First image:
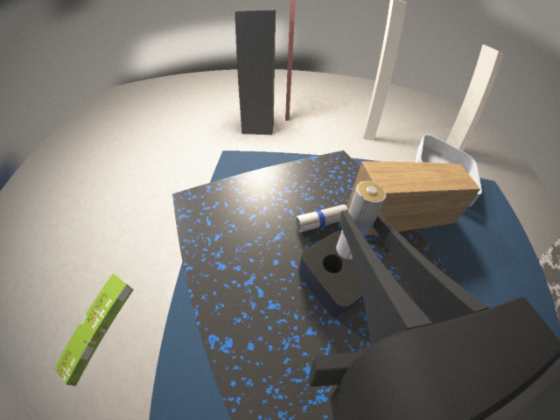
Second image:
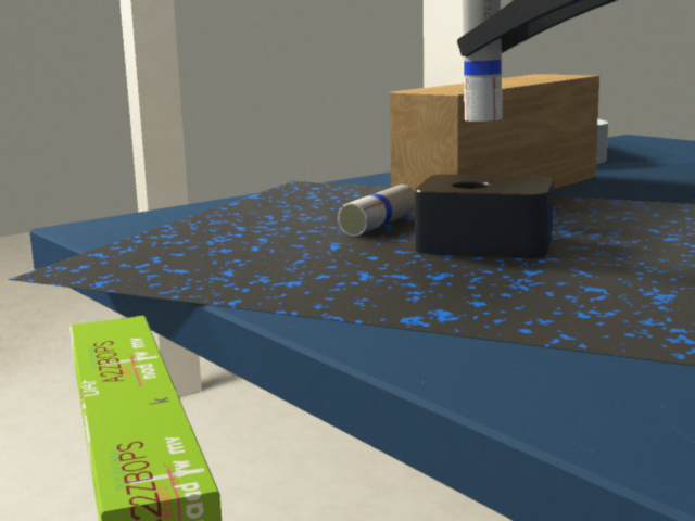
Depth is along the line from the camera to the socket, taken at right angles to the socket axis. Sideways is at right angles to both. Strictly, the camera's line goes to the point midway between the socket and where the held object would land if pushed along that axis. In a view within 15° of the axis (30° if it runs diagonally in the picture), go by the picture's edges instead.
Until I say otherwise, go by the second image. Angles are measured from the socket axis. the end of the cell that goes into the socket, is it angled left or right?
right
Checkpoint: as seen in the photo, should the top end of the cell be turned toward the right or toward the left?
right
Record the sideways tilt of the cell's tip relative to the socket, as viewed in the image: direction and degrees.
Right, 2°
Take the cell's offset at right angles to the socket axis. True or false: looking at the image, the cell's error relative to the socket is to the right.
True
